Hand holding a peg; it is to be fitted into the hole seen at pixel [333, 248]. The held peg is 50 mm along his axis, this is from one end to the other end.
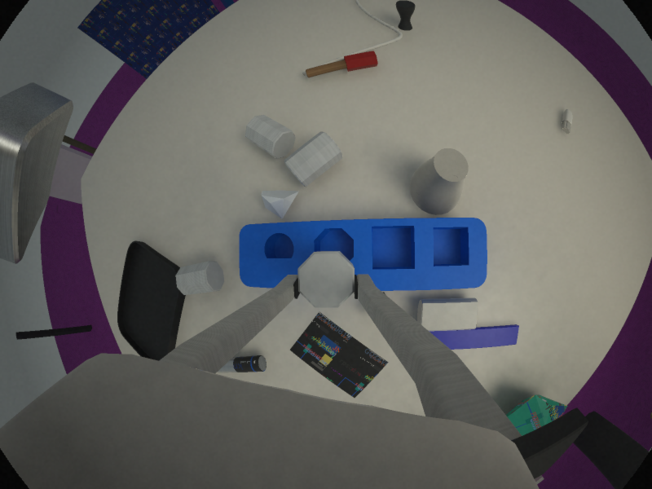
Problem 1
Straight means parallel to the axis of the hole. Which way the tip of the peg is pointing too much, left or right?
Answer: It points too much to the left.

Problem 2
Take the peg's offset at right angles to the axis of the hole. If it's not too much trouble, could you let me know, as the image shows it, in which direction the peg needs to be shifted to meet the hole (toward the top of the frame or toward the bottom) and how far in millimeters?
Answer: Toward the top of the frame, 18.4 mm

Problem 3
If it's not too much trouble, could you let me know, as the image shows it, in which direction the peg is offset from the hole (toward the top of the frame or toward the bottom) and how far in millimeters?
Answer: Toward the bottom of the frame, 18.4 mm
